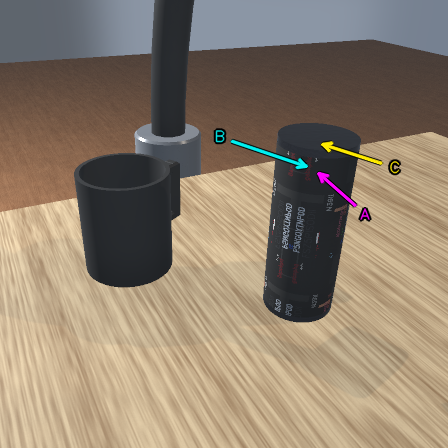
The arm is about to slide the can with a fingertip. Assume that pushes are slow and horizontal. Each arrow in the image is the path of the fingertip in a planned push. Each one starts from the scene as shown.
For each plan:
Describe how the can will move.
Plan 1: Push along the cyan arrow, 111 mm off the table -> It starts to tip over.
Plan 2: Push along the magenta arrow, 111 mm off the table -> It starts to tip over.
